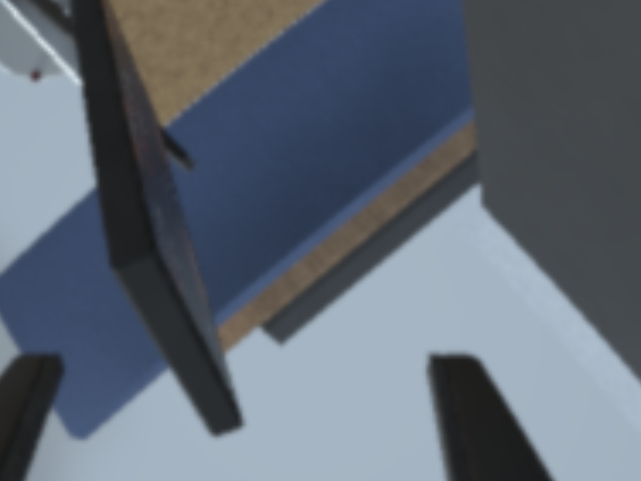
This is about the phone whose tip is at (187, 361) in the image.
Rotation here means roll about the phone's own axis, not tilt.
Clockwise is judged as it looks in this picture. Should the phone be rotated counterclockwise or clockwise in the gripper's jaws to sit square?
counterclockwise
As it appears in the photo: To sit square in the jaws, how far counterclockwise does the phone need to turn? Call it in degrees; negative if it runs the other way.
15
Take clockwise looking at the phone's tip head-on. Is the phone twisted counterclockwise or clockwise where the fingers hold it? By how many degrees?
clockwise, 15°
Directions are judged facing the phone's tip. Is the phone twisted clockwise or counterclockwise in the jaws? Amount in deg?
clockwise, 15°
